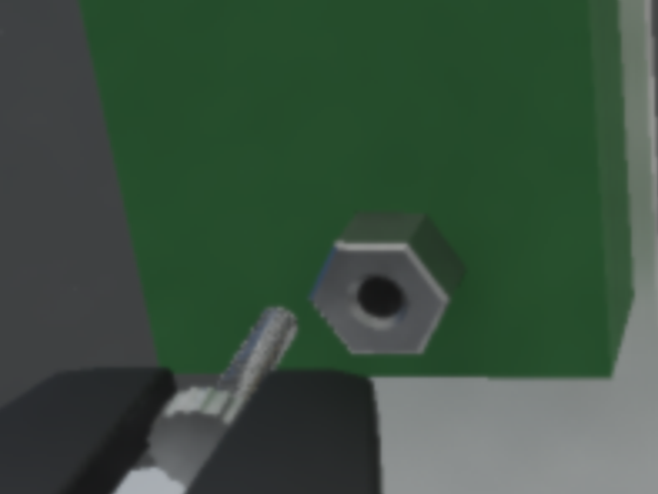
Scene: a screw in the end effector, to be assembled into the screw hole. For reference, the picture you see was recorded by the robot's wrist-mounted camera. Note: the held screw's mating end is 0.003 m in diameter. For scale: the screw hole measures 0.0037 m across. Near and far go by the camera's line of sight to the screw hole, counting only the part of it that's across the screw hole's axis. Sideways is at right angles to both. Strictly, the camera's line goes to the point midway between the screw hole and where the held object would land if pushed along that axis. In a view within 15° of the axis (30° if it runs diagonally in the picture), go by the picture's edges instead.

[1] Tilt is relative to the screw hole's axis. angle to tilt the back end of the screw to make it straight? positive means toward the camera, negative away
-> +4°

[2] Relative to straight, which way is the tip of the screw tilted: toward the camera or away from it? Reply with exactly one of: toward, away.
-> toward

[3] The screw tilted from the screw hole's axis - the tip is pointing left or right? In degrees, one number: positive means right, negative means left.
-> -3

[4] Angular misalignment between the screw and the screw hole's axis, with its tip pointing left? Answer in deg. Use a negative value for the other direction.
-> 3

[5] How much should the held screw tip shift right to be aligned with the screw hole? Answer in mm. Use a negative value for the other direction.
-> 5.3

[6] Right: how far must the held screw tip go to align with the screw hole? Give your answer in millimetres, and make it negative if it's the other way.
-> 5.3

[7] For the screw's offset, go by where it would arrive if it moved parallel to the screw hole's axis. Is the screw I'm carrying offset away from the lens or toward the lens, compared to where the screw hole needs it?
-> It's offset away from the lens.

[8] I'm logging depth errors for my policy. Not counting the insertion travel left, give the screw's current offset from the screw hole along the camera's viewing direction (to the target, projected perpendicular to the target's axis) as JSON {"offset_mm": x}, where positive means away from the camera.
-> {"offset_mm": 4.2}

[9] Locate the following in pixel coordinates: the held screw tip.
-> (279,322)

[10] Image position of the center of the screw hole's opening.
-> (377,301)

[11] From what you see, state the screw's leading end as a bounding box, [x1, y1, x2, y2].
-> [260, 306, 298, 338]

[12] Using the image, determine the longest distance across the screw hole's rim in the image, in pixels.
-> 48

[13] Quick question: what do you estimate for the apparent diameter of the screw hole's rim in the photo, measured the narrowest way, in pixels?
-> 39

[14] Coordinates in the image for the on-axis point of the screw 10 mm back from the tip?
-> (236,393)

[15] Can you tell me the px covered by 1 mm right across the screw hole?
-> 12.8

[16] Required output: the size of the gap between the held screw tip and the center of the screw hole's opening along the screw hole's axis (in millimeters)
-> 3.5

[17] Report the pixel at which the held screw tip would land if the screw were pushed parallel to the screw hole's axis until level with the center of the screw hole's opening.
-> (294,302)
